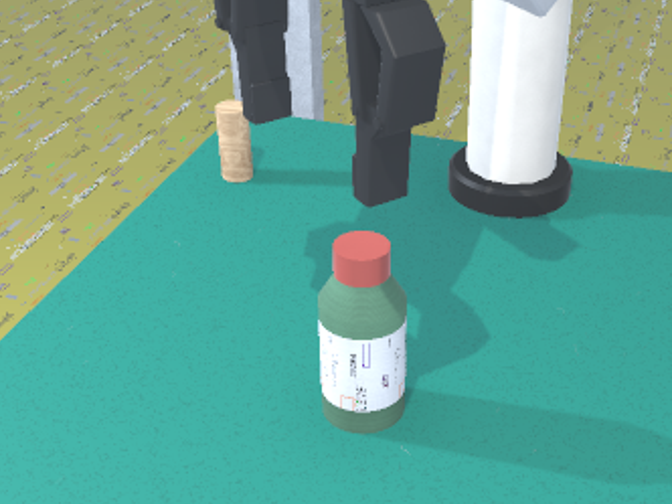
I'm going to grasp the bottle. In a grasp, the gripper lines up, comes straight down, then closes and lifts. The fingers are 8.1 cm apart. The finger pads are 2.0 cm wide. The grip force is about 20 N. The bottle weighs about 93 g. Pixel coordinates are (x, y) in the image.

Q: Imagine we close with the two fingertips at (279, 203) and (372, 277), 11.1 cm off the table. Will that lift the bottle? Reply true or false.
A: false
